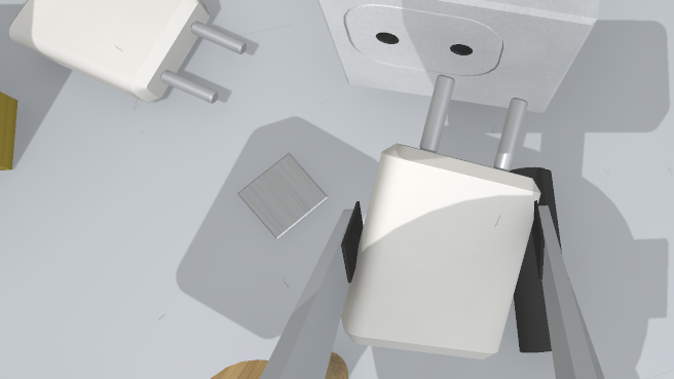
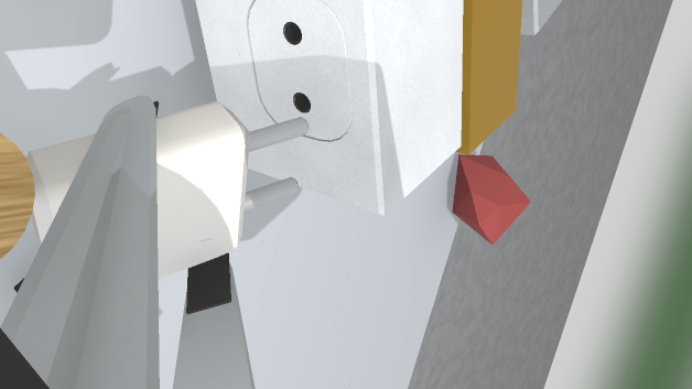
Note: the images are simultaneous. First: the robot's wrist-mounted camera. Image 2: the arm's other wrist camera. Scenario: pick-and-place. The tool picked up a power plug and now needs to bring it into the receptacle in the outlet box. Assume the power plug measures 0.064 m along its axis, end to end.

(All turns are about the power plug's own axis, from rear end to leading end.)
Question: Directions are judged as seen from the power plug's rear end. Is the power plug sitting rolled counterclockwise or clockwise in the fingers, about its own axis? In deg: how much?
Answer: clockwise, 19°
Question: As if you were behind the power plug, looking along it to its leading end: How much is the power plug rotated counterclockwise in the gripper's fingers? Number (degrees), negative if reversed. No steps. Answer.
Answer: -19
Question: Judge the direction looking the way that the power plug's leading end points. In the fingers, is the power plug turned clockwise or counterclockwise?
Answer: clockwise
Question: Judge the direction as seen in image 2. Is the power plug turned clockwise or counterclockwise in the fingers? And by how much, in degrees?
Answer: clockwise, 19°
